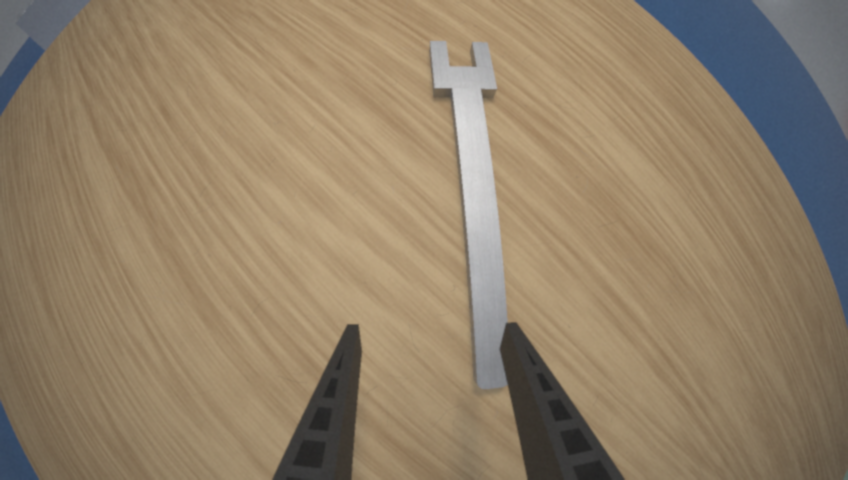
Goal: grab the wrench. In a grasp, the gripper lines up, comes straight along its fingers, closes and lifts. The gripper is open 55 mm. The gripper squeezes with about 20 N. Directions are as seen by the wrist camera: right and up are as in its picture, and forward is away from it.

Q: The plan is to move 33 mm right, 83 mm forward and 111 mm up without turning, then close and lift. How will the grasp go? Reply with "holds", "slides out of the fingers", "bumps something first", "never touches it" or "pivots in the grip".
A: holds

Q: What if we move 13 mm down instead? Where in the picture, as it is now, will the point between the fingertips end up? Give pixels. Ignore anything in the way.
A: (432, 368)

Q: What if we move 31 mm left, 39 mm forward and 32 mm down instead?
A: (369, 374)
